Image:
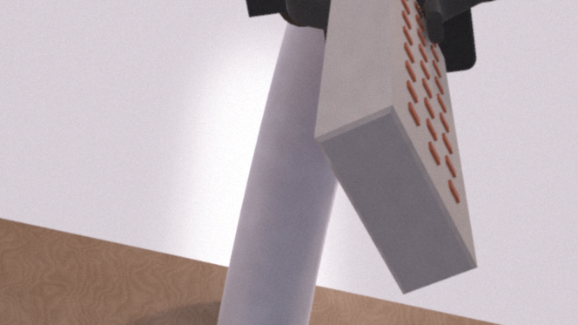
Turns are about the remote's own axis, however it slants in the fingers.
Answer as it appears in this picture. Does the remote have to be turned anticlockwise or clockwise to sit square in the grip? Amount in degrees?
18 degrees clockwise
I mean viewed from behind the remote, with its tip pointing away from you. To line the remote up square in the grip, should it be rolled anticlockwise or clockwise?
Anticlockwise
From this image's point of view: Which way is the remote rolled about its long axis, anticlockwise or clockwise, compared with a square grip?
Anticlockwise
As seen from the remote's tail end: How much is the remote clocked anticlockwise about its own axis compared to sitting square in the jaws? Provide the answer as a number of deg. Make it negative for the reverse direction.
-18
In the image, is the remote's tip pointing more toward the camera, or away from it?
Toward
